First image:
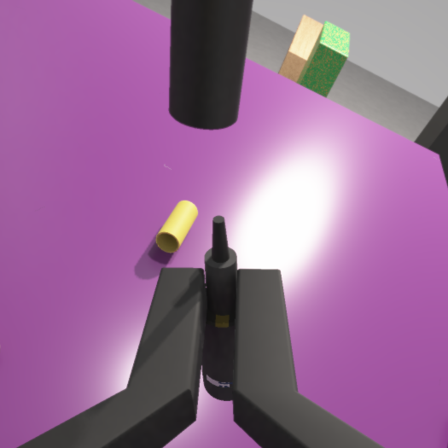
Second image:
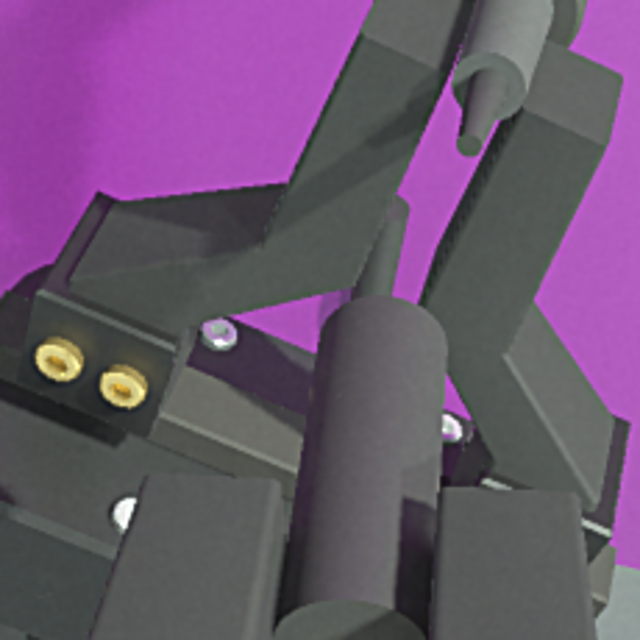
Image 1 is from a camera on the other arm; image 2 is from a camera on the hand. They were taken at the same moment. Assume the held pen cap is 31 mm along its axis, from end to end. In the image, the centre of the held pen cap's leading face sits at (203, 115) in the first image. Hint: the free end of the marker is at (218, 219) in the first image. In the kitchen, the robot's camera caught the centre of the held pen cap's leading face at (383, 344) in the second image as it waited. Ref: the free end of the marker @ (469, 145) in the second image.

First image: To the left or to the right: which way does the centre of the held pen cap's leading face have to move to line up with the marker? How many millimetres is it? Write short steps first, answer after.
Leading end at (203, 115), marker at (218, 219)
Gap along the axis ≈ 22.9 mm
Pushed straight on, it lands at (211, 234)
Its miss has a component of 7.8 px to the left
Scale that way ≈ 5.24 px/mm
Offset = 7.8 / 5.24 = 1.5 mm
Answer: right, 1.5 mm
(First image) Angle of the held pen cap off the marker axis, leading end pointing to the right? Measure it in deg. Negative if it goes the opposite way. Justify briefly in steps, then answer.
Leading end at (203, 115)
10 mm back along its center line: (209, 40)
If it were straight, that would be at (198, 41)
The difference has a component of 11.0 px to the right
At about 7.56 px/mm, that's 11.0 / 7.56 = 1.5 mm
Its rear end leans asin(1.5 / 10) = 9° that way, so its leading end points to the left
Answer: -9
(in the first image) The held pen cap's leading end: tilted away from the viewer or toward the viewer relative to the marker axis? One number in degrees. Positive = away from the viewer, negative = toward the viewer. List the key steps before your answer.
Leading end at (203, 115)
10 mm back along its center line: (209, 40)
If it were straight, that would be at (198, 41)
The difference has a component of 1.2 px away from the viewer
At about 2.68 px/mm, that's 1.2 / 2.68 = 0.4 mm
Its rear end leans asin(0.4 / 10) = 2° that way, so its leading end points toward the viewer
Answer: -2
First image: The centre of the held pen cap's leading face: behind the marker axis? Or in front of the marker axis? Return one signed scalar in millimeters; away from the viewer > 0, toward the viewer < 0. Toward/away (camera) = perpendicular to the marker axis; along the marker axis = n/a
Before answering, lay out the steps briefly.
The first image: leading end at (203, 115), marker at (218, 219)
The second image: leading end at (383, 344), marker at (469, 145)
Let g be the gap along the axis, d the offset away from the first image's camera, and s the offset to the right in the first image
s ≈ -1.5 mm
In the first image it looks 15.3 mm out along the axis: 0.79 g + 0.61 d + 0.01 s = 15.3
In the second image it looks 16.5 mm out along the axis: 0.55 g - 0.83 d + 0.01 s = 16.5
Solving: g = 23.0 mm, d = -4.7 mm
Answer: -4.7
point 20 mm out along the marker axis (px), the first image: (213, 119)
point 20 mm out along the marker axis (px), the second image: (423, 285)
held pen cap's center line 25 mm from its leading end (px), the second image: (357, 582)
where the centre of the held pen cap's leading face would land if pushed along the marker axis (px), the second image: (438, 182)
